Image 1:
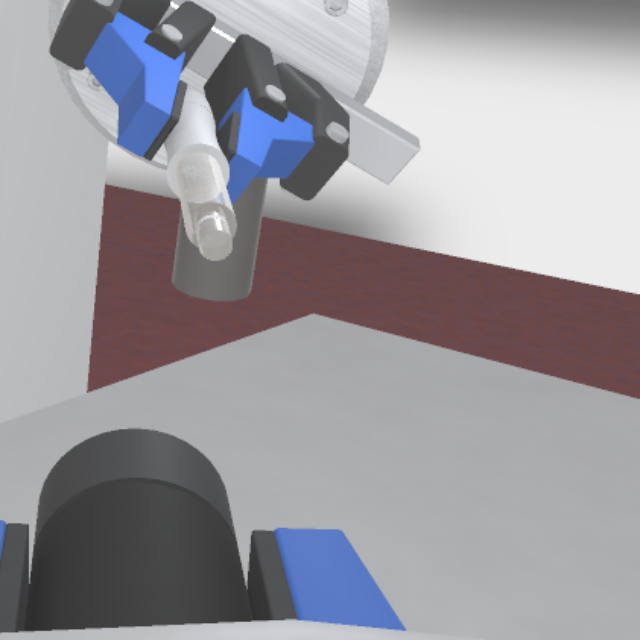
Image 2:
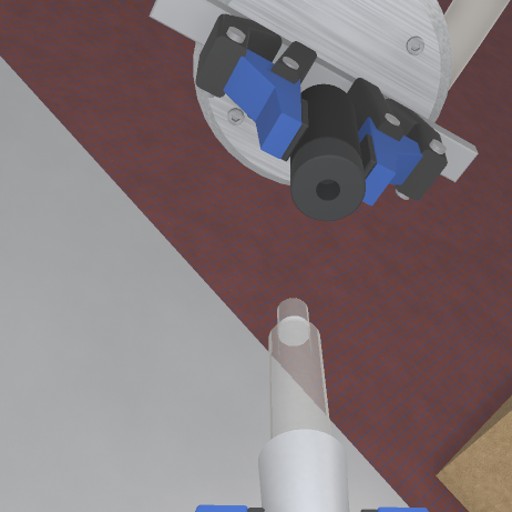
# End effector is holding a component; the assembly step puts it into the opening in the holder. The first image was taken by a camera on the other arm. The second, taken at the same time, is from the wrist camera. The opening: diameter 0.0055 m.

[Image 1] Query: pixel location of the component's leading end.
[215, 245]
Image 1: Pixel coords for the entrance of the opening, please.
[133, 511]
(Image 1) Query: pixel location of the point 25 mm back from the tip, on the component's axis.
[201, 186]
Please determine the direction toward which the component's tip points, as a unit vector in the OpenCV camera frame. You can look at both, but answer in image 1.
[-0.01, 0.38, -0.93]
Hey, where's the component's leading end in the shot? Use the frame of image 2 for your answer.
[292, 310]
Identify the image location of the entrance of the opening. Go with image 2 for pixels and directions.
[328, 190]
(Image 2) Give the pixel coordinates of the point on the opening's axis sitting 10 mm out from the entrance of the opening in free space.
[329, 213]
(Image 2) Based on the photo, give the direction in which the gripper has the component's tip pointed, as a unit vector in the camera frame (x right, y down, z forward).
[-0.04, -0.56, 0.83]
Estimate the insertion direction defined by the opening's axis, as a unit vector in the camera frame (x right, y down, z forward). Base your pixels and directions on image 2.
[0.00, -0.62, 0.78]
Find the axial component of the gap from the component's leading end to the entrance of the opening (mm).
57.6
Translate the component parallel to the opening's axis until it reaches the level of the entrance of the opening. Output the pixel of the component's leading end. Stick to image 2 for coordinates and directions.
[292, 141]
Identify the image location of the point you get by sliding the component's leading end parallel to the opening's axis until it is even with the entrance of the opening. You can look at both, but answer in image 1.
[282, 451]
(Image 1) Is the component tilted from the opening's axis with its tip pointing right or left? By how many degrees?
1.0° left
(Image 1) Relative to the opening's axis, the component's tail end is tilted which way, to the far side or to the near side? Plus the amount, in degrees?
4.5° to the near side
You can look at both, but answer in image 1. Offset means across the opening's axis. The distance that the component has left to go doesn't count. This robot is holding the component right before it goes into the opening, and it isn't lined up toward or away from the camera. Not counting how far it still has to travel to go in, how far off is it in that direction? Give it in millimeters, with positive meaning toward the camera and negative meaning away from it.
+3.7 mm
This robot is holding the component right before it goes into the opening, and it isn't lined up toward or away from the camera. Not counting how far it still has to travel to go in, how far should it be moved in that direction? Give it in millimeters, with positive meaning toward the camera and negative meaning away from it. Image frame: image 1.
-3.7 mm
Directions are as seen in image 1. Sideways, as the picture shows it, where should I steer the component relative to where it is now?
Further left
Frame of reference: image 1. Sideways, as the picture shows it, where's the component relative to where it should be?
Too far right
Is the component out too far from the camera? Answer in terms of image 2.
No
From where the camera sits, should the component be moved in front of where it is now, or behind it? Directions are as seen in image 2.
behind
